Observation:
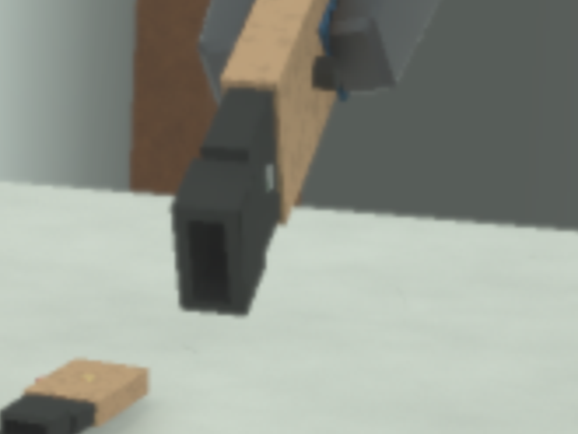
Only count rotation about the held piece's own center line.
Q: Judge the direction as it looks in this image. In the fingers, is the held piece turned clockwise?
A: Yes
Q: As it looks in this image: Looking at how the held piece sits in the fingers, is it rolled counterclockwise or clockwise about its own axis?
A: Clockwise
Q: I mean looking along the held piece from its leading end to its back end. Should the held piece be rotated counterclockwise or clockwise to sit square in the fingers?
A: Counterclockwise
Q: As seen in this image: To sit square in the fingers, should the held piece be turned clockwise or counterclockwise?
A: Counterclockwise
